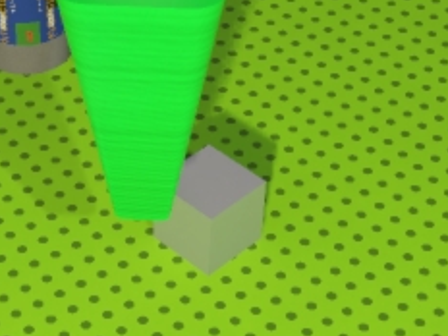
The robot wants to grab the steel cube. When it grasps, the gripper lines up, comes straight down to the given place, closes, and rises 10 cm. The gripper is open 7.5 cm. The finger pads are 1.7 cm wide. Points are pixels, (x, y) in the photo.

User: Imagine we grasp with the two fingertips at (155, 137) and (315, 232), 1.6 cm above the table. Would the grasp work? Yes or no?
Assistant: Yes
